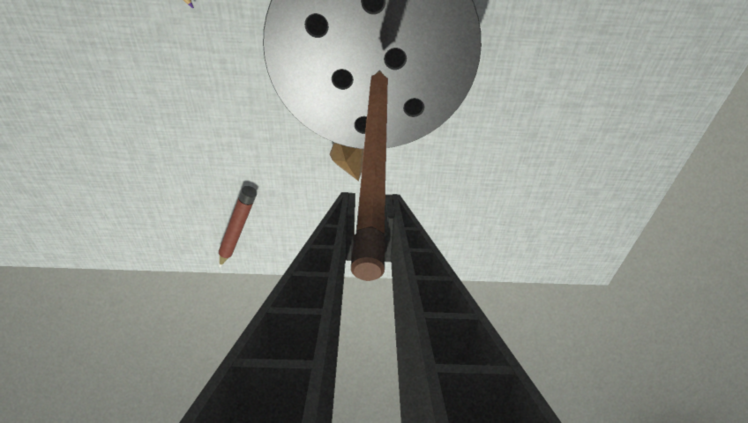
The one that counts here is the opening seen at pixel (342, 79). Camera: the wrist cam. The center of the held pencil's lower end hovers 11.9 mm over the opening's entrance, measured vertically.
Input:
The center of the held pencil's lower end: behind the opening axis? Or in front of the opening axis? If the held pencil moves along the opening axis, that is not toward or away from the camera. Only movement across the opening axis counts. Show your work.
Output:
Leading end at (379, 71), opening at (342, 79)
Gap along the axis ≈ 11.9 mm
Pushed straight in, it lands at (379, 61)
Its miss has a component of 21.0 px toward the viewer
Scale that way ≈ 1.78 px/mm
Offset = 21.0 / 1.78 = 11.8 mm
So: In front
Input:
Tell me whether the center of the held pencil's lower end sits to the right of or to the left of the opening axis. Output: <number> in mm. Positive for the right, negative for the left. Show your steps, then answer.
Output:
Leading end at (379, 71), opening at (342, 79)
Gap along the axis ≈ 11.9 mm
Pushed straight in, it lands at (379, 61)
Its miss has a component of 35.9 px to the right
Scale that way ≈ 1.87 px/mm
Offset = 35.9 / 1.87 = 19.2 mm
So: 19.2
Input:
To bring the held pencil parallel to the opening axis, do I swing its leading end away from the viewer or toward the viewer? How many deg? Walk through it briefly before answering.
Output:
If it were straight, the held pencil would be seen about 24° from end-on
It's seen about 23° from end-on
Its back end leans 24 - 23 = 1° toward the viewer, so its leading end points away from the viewer
So: 1° toward
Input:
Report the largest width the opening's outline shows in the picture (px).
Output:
19
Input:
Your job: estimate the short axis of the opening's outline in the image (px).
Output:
18
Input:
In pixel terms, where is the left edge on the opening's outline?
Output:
(332, 78)
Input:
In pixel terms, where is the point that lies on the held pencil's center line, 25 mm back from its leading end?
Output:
(378, 92)
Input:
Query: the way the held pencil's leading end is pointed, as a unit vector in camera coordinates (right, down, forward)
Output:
[0.03, -0.65, 0.76]
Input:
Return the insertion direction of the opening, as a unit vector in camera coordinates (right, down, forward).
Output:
[0.00, -0.67, 0.74]
